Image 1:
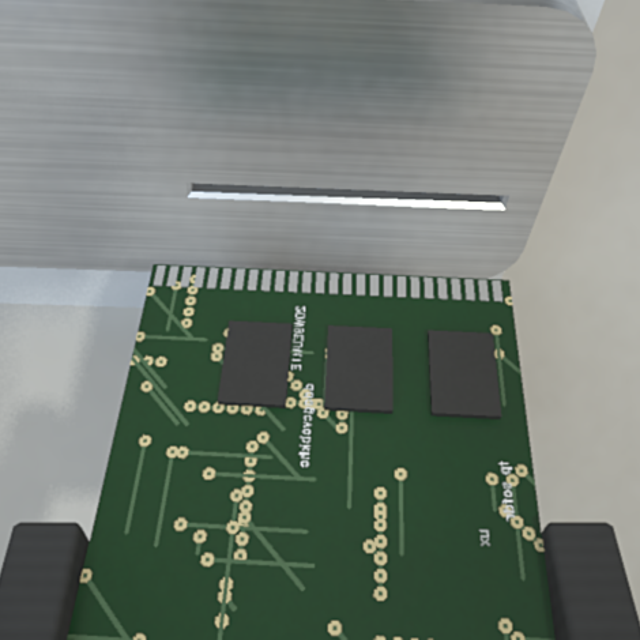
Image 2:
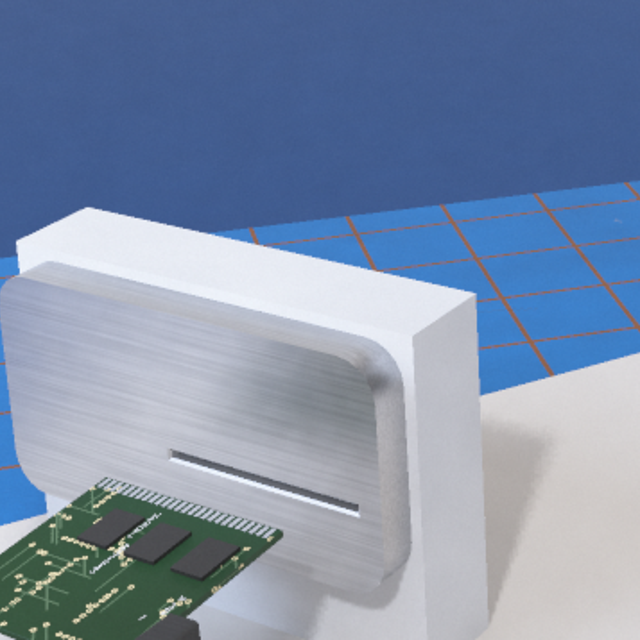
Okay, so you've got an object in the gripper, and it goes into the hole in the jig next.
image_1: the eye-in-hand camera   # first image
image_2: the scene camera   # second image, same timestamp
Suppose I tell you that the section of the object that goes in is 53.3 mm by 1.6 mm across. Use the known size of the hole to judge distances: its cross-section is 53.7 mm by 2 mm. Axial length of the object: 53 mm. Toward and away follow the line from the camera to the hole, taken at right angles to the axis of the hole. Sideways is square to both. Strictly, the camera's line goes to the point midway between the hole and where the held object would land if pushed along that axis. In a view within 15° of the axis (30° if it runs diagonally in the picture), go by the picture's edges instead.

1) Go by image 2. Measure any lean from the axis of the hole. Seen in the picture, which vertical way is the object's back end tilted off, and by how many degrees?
Down, 3°

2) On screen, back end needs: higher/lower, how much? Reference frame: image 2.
Higher, 3°

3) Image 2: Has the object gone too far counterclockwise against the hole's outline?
Yes

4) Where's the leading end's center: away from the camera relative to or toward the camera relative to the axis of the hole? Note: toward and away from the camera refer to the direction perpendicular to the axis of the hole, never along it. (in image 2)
away

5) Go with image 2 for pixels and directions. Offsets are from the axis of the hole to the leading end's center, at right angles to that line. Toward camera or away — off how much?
1.2 mm away from the camera.

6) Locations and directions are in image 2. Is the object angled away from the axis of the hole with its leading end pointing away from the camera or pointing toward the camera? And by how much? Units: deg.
toward, 6°
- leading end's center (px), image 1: [329, 273]
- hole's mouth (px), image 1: [348, 196]
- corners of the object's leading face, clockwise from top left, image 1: [157, 263], [504, 278], [502, 284], [159, 269]
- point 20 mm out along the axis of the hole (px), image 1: [352, 287]
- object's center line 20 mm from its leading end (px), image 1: [323, 397]
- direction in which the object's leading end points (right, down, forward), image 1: [0.06, -0.79, 0.61]
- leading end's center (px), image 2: [192, 505]
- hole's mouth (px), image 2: [260, 481]
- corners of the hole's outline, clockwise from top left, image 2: [170, 451], [355, 505], [355, 513], [171, 458]
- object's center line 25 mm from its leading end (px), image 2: [114, 565]
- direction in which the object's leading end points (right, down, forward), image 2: [0.58, -0.39, 0.72]
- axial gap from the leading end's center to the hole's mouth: 19.7 mm
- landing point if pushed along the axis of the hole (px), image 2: [247, 468]
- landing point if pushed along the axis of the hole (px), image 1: [327, 184]

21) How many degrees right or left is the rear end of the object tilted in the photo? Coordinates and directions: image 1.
4° left.

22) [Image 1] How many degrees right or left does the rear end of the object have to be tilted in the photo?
4° right.
